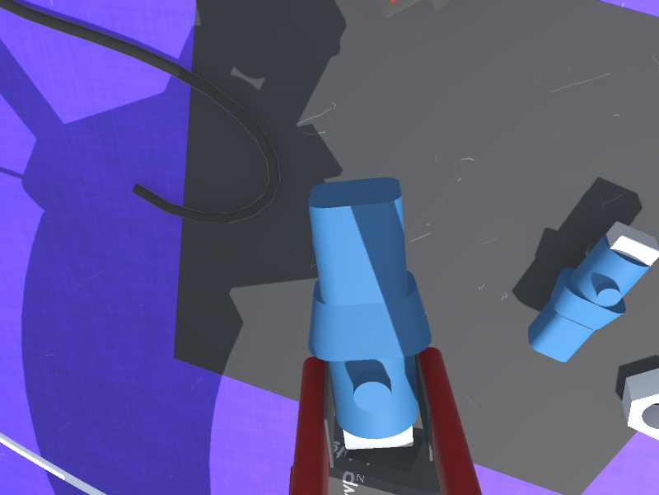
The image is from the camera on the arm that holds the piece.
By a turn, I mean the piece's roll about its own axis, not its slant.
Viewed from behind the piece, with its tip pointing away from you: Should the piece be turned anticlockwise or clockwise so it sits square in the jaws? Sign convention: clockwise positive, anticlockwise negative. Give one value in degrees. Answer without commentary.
-2
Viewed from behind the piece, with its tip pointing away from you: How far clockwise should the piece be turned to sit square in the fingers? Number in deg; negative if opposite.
-2
